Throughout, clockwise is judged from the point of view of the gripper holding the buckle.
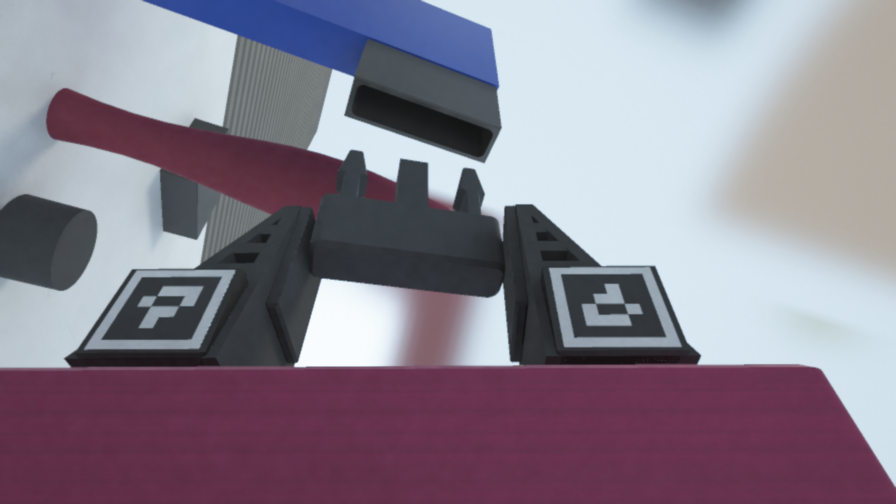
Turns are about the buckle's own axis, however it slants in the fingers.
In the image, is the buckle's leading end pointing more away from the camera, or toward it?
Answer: Away

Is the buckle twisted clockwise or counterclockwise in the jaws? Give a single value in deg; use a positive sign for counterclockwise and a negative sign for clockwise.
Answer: -13

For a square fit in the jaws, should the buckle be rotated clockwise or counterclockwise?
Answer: Counterclockwise
